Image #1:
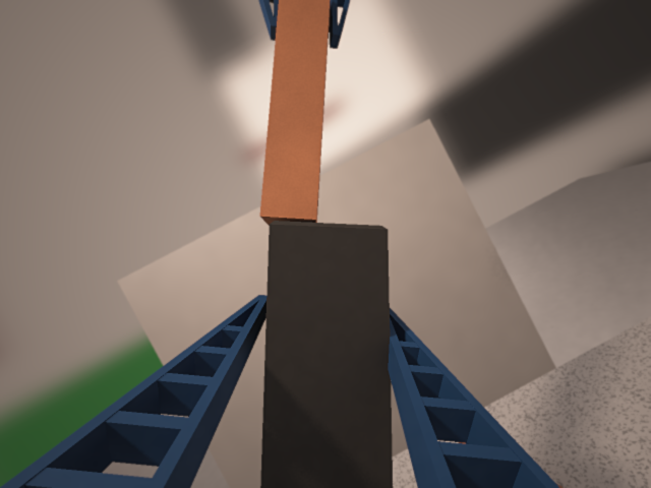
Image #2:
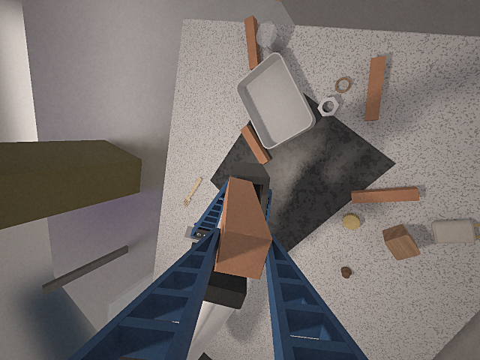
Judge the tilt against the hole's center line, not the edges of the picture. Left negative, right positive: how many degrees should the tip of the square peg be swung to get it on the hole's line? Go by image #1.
2.8°
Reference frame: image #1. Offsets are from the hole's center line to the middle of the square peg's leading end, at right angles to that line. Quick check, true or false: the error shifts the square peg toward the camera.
False
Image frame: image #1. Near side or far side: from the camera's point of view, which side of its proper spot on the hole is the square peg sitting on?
Far side
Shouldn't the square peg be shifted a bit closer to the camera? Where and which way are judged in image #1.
Yes
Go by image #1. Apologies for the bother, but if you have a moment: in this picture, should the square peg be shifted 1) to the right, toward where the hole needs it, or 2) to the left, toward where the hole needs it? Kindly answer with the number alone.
1
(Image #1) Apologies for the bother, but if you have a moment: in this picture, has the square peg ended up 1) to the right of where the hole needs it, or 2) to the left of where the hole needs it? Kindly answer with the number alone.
2
